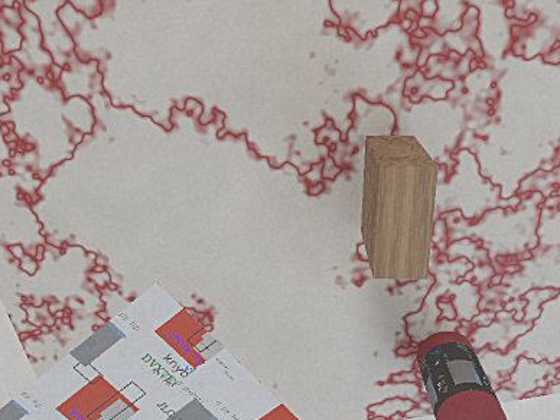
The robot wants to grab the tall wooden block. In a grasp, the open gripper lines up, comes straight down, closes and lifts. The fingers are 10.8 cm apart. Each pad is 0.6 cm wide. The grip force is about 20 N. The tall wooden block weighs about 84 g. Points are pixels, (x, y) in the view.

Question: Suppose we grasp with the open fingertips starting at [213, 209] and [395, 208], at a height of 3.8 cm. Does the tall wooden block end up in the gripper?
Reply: No.
